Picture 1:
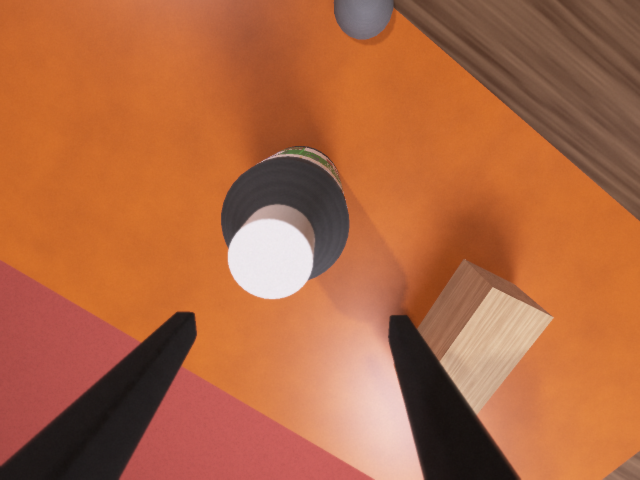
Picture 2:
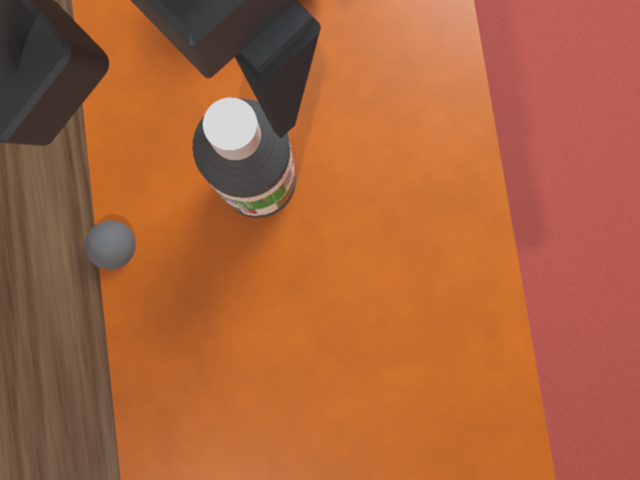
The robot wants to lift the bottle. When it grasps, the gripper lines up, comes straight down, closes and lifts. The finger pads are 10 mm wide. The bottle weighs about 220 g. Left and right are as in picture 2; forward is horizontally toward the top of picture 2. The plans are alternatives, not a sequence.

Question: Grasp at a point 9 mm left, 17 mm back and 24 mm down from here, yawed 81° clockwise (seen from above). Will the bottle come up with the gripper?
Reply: Yes.

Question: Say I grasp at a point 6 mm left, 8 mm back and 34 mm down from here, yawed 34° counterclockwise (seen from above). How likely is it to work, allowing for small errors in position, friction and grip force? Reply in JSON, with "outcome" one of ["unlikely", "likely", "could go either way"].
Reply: {"outcome": "could go either way"}

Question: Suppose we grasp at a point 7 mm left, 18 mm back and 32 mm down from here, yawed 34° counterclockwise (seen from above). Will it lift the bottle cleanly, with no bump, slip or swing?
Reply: Yes

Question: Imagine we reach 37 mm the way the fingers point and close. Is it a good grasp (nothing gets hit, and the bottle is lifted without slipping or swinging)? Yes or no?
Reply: No

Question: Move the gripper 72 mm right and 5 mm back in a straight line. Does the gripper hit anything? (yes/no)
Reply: no

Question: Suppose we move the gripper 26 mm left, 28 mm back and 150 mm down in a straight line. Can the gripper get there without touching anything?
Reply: No

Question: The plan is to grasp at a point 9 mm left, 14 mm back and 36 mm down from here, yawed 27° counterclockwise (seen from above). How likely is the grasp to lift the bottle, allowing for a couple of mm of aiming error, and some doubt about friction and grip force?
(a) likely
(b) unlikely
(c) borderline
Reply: a

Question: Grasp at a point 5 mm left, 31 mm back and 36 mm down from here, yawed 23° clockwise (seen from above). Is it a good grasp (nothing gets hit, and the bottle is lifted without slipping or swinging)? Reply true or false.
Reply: true

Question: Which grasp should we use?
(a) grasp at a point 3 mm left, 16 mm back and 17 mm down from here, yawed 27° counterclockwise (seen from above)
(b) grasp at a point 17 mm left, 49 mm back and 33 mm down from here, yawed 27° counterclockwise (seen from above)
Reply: (a)

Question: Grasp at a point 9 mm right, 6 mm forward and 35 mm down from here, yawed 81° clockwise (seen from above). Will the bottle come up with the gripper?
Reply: No.

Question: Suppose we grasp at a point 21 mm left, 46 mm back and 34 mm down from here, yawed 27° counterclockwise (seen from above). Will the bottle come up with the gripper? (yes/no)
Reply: no

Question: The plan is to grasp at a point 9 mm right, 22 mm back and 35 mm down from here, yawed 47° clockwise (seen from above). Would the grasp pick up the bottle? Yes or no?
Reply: No

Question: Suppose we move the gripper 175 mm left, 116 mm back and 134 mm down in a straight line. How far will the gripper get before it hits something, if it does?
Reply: All the way

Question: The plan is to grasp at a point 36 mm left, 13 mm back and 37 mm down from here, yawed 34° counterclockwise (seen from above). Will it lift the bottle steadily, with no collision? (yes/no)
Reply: no

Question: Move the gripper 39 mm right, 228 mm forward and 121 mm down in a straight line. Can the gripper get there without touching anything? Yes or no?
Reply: Yes
